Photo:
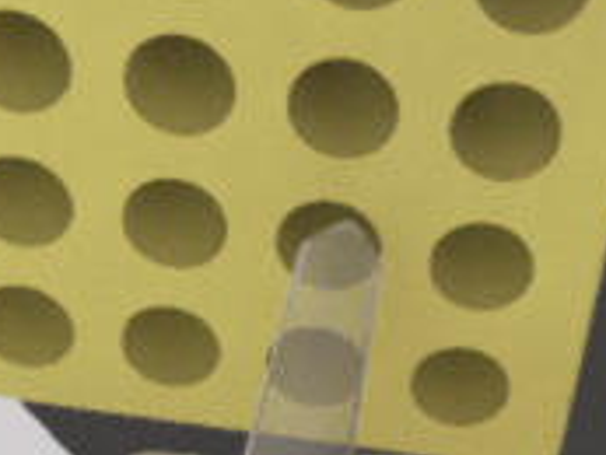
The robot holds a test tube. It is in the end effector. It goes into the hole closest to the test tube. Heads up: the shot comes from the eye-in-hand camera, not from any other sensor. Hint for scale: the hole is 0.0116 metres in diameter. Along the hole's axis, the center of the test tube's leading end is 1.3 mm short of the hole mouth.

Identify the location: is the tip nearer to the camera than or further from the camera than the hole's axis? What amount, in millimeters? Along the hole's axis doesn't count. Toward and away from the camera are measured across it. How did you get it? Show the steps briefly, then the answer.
Tip at (347,228), hole at (328,246)
Gap along the axis ≈ 1.3 mm
Pushed straight in, it lands at (348,222)
Its miss has a component of 27.6 px nearer to the camera
Scale that way ≈ 7.81 px/mm
Offset = 27.6 / 7.81 = 3.5 mm
Final answer: nearer, 3.5 mm
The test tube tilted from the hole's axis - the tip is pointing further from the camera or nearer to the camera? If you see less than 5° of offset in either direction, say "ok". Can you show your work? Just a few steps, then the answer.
Tip at (347,228)
30 mm back along its center line: (311,397)
If it were straight, that would be at (307,410)
The difference has a component of 13.7 px nearer to the camera
At about 8.96 px/mm, that's 13.7 / 8.96 = 1.5 mm
Its tail end leans asin(1.5 / 30) = 3° that way, so its tip points further from the camera
Final answer: ok
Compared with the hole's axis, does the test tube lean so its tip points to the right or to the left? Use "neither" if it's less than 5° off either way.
neither
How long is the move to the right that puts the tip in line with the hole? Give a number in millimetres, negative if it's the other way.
-1.5
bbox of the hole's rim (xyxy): [275, 200, 381, 290]
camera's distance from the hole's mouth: 14.5 cm
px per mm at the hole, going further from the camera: 7.7
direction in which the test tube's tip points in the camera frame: [0.04, -0.46, 0.88]
